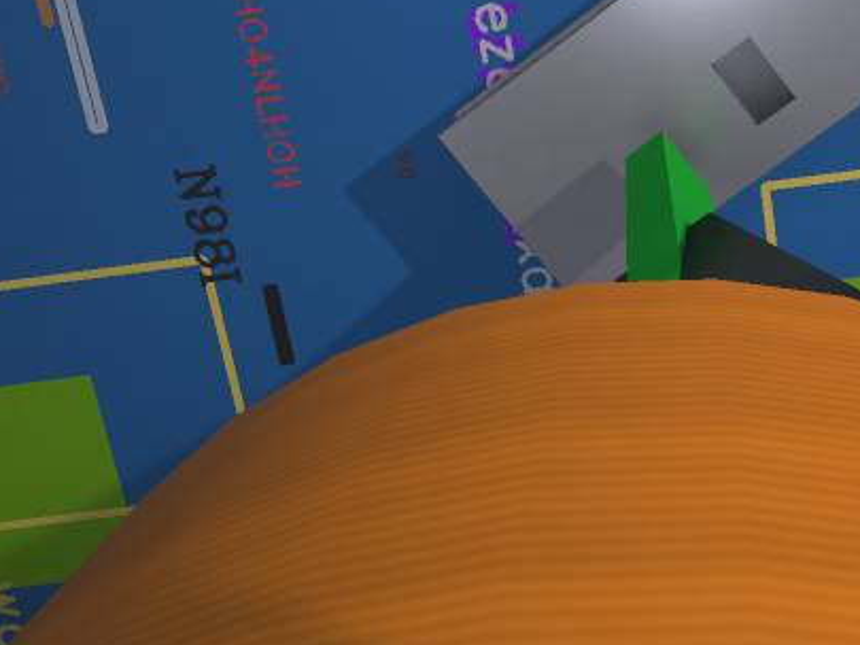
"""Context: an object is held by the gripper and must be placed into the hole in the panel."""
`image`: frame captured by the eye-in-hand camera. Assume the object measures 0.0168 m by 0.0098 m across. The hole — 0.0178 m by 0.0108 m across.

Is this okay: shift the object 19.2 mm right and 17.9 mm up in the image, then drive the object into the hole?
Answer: No. Swing the object's back end 3.7° left and 6.2° up in the image, pivoting on its leading end. Then make that move, and push it straight in.

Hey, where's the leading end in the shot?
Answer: [667, 173]

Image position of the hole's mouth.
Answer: [753, 81]

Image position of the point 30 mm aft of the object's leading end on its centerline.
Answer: [676, 239]

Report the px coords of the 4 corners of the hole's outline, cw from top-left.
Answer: [710, 64], [749, 35], [796, 98], [757, 126]

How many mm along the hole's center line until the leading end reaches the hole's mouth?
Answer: Hard to tell when looking along the axis: probably 5 to 24 mm. A side view would help.

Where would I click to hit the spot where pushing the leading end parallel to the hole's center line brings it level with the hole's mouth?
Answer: [667, 158]

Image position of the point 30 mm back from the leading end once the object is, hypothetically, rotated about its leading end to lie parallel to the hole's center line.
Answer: [665, 222]
